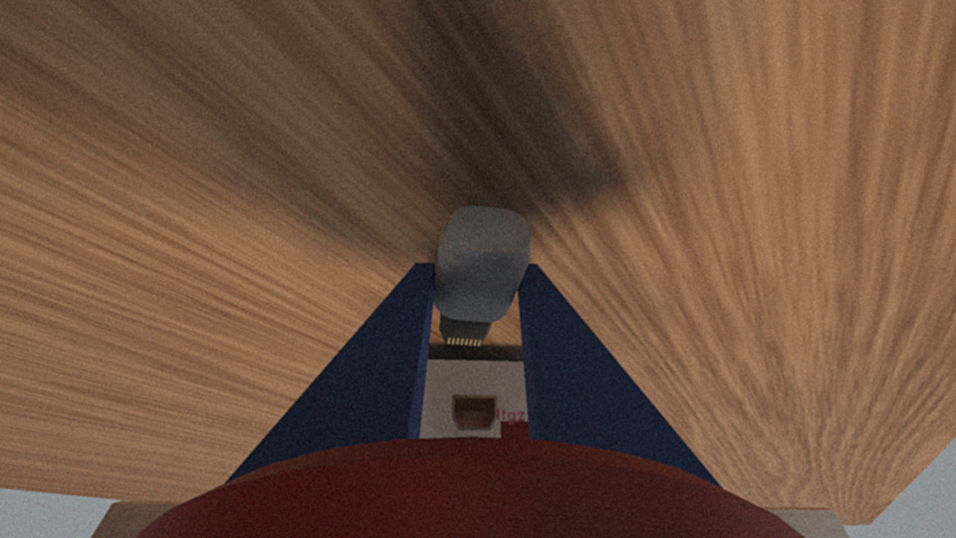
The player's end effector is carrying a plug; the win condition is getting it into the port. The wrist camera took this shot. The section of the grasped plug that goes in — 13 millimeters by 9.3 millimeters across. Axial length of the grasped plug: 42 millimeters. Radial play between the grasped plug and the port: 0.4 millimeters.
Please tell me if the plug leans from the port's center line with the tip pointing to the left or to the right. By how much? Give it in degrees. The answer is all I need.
5.8° left

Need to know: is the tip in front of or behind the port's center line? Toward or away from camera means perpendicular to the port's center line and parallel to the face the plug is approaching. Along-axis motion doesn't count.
behind

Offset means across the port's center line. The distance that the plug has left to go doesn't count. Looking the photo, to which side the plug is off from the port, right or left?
Left

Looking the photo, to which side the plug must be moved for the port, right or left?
Right

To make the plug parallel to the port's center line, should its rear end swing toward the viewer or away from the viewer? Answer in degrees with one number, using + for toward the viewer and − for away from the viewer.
0.9
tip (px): [463, 329]
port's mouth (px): [474, 412]
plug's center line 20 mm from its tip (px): [474, 289]
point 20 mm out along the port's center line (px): [476, 393]
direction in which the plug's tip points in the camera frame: [-0.14, 0.56, 0.81]
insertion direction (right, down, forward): [-0.04, 0.56, 0.83]
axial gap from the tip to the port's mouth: 45.3 mm
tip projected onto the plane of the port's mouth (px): [461, 386]
